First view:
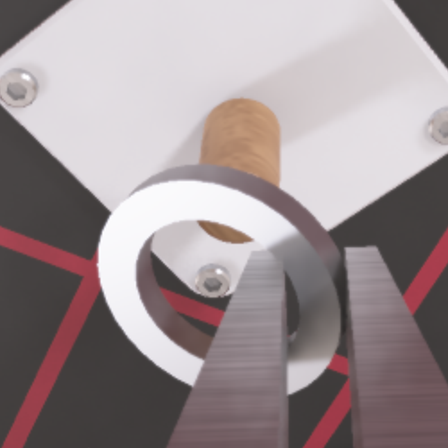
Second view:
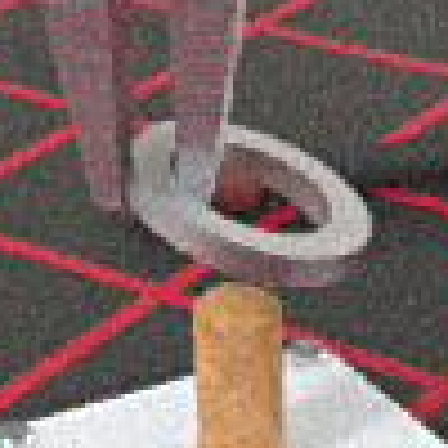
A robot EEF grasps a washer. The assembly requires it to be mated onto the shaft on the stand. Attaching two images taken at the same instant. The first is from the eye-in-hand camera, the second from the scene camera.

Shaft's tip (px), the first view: (235, 212)
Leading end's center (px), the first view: (229, 275)
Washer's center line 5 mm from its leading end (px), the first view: (215, 295)
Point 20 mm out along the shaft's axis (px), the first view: (229, 290)
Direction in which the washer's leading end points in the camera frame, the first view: [0.33, -0.47, 0.82]
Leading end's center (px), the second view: (240, 215)
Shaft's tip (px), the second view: (237, 299)
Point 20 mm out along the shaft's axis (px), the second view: (233, 178)
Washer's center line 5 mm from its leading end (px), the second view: (251, 187)
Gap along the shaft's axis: 13 mm
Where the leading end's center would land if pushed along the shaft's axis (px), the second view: (242, 291)
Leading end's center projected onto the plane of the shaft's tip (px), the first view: (233, 227)

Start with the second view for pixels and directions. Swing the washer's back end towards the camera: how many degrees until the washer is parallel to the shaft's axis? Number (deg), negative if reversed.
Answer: -3

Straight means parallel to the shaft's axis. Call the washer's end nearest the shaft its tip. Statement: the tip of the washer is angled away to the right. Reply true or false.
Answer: false

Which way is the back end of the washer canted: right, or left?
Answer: It's canted right.

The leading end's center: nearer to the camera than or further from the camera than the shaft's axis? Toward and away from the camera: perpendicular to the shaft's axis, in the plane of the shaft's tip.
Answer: Further

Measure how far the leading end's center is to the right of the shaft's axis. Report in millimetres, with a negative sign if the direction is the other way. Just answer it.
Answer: 1

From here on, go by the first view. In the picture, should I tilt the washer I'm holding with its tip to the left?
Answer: Yes

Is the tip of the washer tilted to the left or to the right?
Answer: The tip is tilted to the right.

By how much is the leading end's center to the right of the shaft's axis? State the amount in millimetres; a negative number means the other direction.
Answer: 0
